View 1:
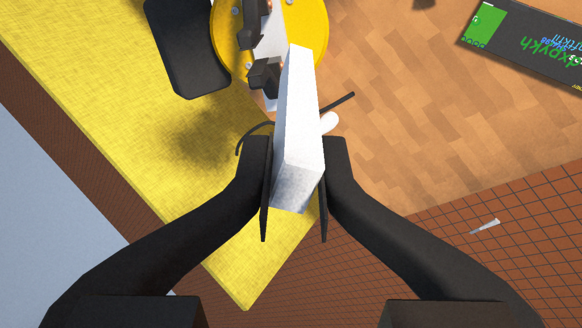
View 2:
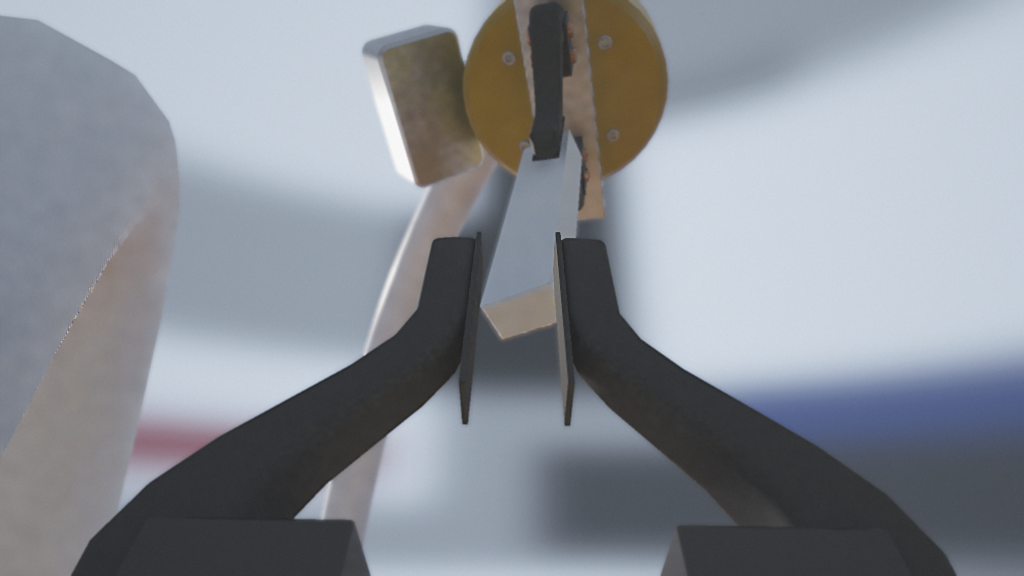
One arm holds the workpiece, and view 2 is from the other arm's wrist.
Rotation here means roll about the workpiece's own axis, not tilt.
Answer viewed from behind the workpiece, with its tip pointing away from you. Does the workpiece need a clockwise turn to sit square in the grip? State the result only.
No

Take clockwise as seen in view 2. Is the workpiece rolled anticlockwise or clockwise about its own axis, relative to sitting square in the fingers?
Anticlockwise

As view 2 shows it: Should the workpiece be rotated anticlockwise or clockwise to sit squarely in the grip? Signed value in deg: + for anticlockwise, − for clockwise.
-17

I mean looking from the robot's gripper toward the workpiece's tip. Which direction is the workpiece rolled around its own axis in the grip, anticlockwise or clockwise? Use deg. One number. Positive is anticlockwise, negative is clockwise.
-17
